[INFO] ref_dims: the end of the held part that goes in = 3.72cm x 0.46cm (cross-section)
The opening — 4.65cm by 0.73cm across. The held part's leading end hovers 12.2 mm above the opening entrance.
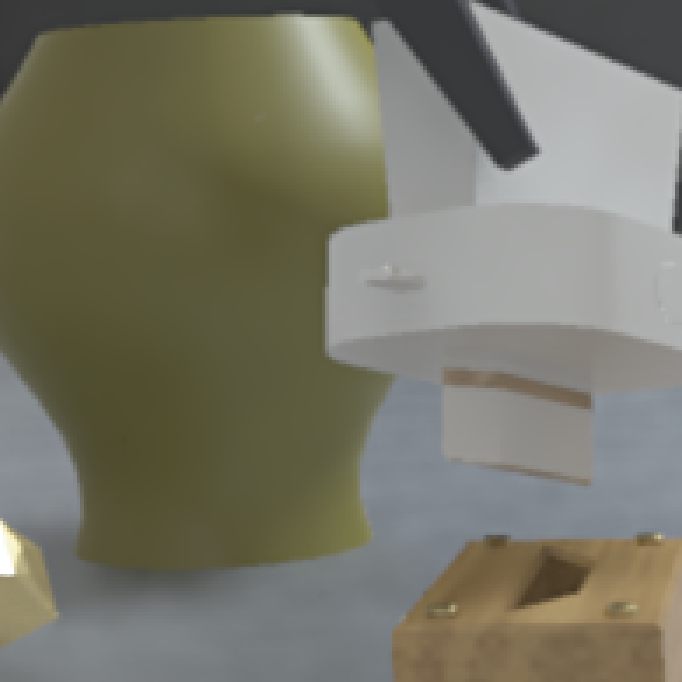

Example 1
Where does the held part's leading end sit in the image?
(533, 472)

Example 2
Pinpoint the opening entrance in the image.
(556, 576)

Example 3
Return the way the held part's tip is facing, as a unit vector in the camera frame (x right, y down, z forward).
[-0.03, 0.97, -0.24]

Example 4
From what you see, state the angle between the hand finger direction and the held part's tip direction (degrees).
32.1

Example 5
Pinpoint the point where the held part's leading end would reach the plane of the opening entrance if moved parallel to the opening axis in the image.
(537, 557)

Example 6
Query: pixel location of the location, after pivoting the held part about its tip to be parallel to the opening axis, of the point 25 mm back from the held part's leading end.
(525, 299)

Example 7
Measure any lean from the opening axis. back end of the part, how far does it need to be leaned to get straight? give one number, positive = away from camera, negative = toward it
-14.8°

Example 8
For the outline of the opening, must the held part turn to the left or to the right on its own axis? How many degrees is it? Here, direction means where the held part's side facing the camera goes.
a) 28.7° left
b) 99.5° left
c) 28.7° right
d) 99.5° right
c

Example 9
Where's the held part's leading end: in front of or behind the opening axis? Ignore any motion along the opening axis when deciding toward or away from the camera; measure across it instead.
Behind

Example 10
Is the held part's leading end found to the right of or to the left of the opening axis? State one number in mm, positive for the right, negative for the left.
-2.5

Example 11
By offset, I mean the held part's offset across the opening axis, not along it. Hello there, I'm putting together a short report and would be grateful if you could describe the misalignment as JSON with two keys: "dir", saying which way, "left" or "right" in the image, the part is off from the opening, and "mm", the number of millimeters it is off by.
{"dir": "left", "mm": 2.5}

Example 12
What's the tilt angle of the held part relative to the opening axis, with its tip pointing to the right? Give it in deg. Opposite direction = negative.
-2.9

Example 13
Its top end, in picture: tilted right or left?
right

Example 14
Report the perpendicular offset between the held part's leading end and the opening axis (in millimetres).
15.8
